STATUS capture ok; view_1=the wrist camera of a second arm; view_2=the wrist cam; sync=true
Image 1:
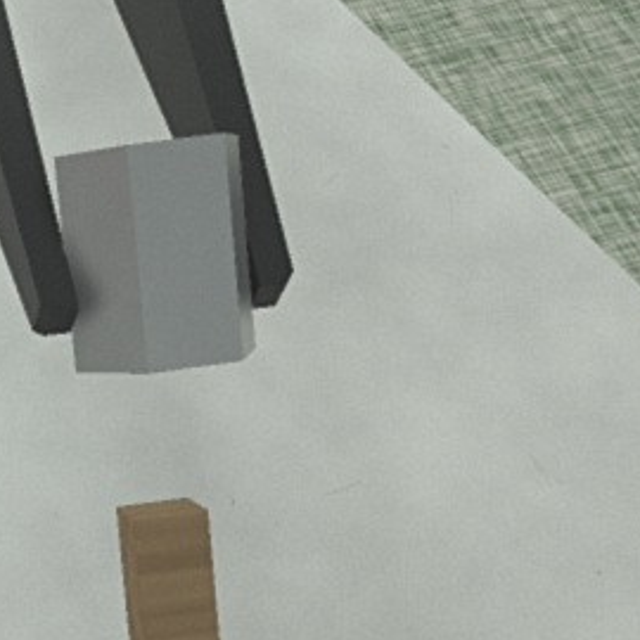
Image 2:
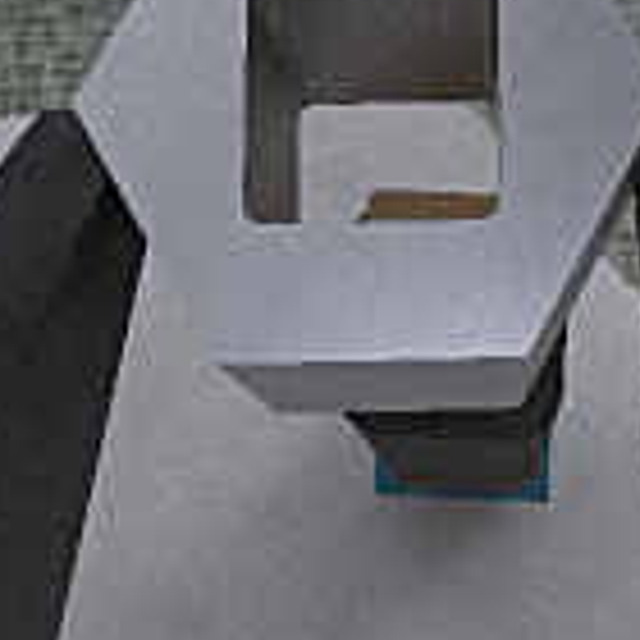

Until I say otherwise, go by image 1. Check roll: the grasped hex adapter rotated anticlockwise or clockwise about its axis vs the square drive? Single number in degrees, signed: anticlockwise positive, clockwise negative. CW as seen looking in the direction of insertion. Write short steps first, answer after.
Across its leading end, its midline runs from (81, 373) to (250, 350)
Matched to the square drive, that would run from (79, 372) to (252, 351)
So it's rolled about 4° anticlockwise
So: +4

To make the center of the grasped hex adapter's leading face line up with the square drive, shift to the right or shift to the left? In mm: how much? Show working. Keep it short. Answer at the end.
Leading end at (166, 361), square drive at (161, 508)
Gap along the axis ≈ 24.7 mm
Pushed straight on, it lands at (180, 508)
Its miss has a component of 19.0 px to the right
Scale that way ≈ 6.12 px/mm
Offset = 19.0 / 6.12 = 3.1 mm
So: left, 3.1 mm

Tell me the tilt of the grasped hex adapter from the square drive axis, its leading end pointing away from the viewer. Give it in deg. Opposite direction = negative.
0

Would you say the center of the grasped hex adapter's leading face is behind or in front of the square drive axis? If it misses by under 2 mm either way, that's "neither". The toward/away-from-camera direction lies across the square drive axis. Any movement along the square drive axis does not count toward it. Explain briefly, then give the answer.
Leading end at (166, 361), square drive at (161, 508)
Gap along the axis ≈ 24.7 mm
Pushed straight on, it lands at (180, 508)
Its miss has a component of 1.1 px toward the viewer
Scale that way ≈ 1.23 px/mm
Offset = 1.1 / 1.23 = 0.9 mm
So: neither
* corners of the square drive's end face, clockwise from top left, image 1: (114, 506), (187, 497), (209, 510), (133, 520)
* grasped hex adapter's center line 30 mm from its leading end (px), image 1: (149, 178)
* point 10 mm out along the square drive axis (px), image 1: (155, 450)
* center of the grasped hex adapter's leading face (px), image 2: (398, 201)
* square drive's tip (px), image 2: (446, 276)
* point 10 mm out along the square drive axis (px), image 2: (443, 258)
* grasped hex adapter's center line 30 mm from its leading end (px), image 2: (377, 114)
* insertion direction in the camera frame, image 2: [-0.04, 0.33, 0.94]
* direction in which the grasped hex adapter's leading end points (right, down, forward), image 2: [-0.04, 0.33, 0.94]
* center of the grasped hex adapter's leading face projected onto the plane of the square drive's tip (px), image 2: (411, 252)
